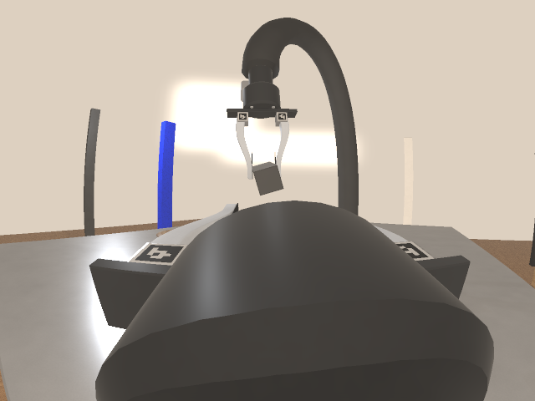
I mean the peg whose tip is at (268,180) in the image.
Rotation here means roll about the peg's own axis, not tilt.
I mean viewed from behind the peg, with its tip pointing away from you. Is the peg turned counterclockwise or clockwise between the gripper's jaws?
clockwise
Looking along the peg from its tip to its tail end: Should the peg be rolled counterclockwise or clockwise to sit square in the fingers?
clockwise
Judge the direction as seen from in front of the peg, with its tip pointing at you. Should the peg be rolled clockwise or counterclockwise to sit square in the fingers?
clockwise
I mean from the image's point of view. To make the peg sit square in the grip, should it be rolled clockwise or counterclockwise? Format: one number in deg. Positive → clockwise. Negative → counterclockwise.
16
